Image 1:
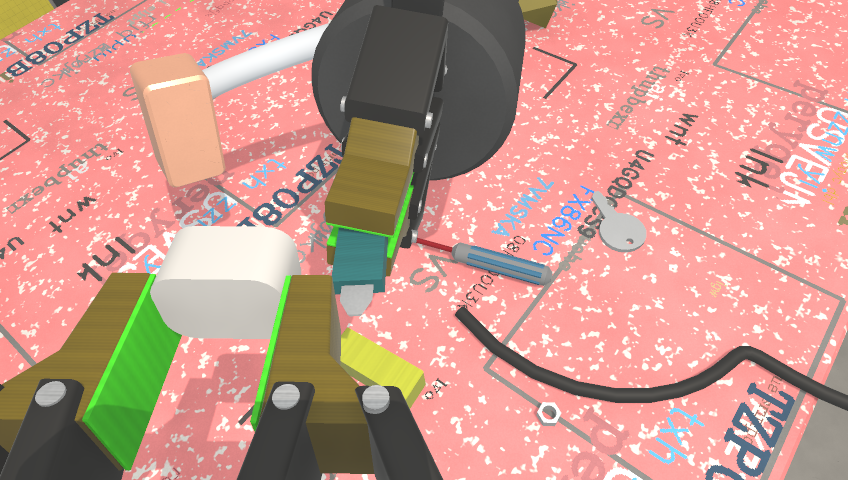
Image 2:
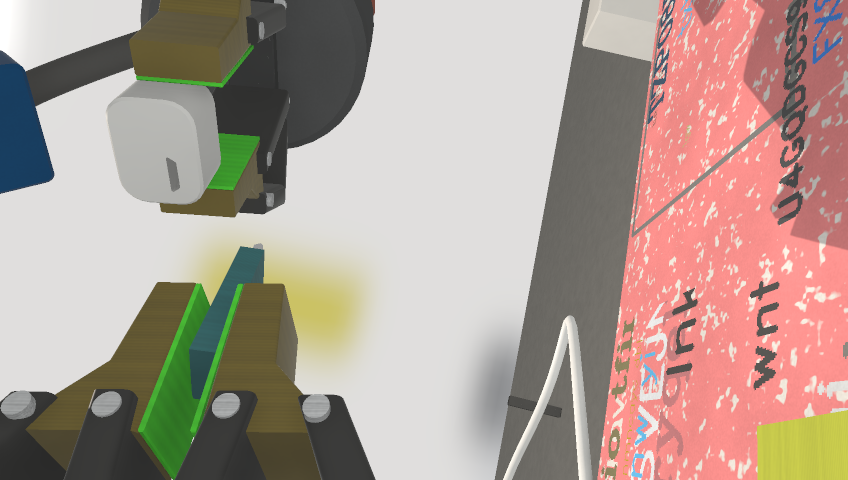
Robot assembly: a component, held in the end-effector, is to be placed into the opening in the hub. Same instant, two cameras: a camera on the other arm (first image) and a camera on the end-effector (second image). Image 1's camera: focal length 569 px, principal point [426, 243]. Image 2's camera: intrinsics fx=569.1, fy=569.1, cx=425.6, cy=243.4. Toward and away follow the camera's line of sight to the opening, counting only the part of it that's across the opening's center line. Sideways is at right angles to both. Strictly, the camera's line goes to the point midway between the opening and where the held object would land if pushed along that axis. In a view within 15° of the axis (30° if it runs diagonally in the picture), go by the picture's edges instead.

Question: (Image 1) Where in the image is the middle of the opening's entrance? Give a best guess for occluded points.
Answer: [265, 266]
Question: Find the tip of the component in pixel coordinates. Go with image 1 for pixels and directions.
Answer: [355, 315]
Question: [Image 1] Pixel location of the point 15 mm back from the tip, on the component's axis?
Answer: [359, 271]
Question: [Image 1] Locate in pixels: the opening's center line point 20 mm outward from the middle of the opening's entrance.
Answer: [281, 209]
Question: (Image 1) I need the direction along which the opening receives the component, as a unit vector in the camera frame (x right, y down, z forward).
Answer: [-0.01, 0.71, -0.71]
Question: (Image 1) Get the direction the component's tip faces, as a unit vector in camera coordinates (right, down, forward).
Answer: [0.00, 0.73, -0.68]
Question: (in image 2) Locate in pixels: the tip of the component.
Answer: [261, 249]
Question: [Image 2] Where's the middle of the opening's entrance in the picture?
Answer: [173, 175]
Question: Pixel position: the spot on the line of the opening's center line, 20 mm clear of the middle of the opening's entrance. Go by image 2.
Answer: [141, 219]
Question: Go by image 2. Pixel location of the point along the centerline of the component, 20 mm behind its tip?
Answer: [240, 298]
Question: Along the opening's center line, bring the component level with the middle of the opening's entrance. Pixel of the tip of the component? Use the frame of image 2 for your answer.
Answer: [262, 246]
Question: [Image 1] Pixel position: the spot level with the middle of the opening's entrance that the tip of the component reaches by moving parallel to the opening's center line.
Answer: [354, 319]
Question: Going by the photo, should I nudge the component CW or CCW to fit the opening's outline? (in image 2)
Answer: Nudge it 4.6° CCW.
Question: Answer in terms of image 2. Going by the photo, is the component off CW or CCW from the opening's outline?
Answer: It's off 4.6° CW.
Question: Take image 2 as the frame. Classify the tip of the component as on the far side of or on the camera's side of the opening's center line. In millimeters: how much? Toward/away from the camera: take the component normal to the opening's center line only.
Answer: 7.9 mm to the far side
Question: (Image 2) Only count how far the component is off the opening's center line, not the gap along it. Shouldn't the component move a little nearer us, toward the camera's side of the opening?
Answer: Yes
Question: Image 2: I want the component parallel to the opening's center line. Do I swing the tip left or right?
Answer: Left
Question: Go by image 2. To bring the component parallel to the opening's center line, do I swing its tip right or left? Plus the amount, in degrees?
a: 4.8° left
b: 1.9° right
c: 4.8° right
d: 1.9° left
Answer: d
